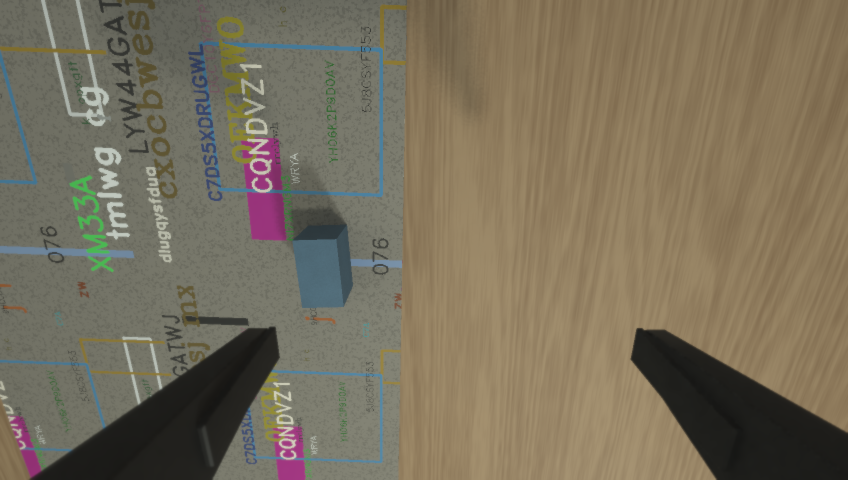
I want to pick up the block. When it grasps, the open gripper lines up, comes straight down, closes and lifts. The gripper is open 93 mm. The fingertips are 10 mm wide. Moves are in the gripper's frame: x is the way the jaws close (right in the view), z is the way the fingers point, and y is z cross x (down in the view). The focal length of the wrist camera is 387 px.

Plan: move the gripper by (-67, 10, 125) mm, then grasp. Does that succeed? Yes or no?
Yes

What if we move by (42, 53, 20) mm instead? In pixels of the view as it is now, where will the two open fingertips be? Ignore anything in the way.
(435, 442) and (700, 444)

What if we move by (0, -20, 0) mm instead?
(268, 270) and (646, 271)

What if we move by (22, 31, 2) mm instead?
(368, 428) and (687, 431)
